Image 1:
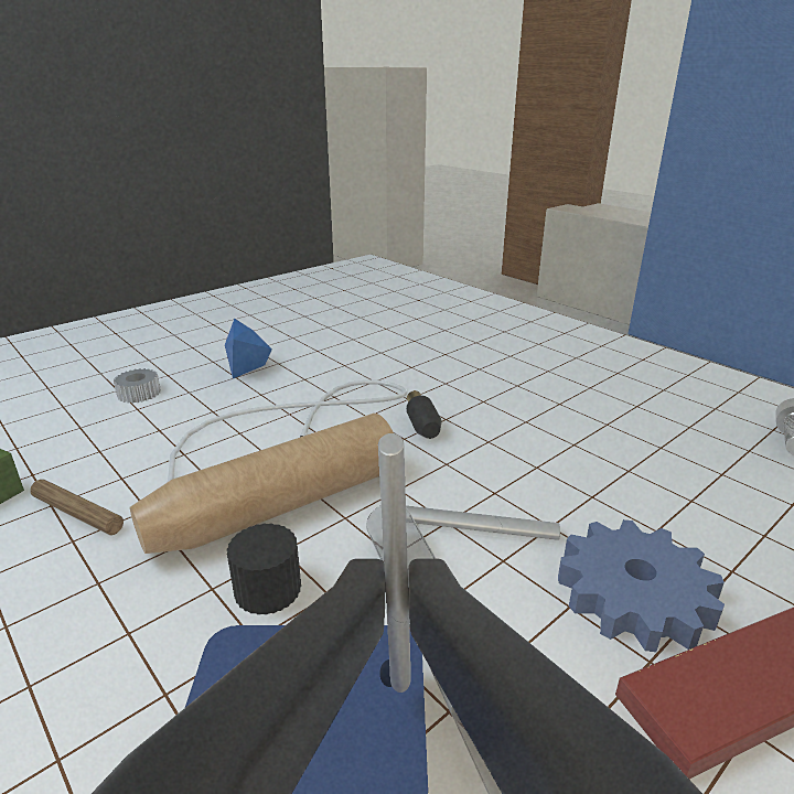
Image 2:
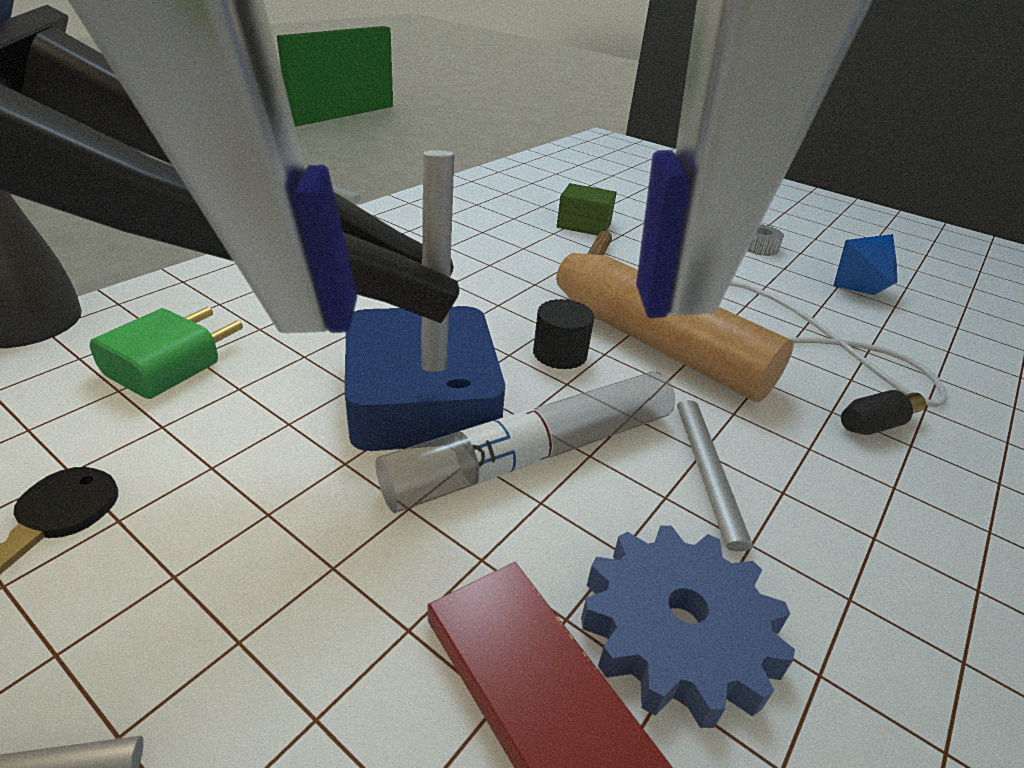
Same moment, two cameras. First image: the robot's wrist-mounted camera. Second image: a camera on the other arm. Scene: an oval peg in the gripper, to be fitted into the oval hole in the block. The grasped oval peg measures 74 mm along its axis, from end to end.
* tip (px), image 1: (400, 678)
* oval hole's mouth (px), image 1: (389, 672)
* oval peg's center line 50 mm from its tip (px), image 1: (394, 532)
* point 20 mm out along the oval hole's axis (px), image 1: (389, 624)
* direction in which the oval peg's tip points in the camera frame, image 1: [0.03, 0.89, 0.46]
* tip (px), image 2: (434, 367)
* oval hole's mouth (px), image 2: (458, 383)
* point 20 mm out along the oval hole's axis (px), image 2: (460, 338)
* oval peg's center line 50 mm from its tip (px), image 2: (437, 233)
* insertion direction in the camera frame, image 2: [-0.08, 0.79, 0.60]
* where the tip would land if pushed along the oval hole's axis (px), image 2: (434, 389)
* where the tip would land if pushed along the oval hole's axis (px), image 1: (400, 702)

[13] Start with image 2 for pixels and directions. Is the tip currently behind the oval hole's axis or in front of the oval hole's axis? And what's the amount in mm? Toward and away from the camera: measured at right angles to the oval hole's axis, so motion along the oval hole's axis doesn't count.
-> in front, 4.2 mm

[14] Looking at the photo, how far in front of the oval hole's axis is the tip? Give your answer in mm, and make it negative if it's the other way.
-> +4.2

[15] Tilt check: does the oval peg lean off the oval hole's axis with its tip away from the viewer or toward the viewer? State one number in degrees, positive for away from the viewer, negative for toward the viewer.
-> -2

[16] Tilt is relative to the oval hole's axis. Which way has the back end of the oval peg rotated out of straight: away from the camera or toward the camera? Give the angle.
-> Away from the camera, 2°

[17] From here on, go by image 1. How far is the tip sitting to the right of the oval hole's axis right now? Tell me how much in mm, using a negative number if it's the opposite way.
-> +3.0

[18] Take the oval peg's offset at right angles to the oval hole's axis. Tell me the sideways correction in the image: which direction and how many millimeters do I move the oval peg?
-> Left, 3.0 mm

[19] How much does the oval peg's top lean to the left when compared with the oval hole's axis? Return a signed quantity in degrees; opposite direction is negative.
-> +2
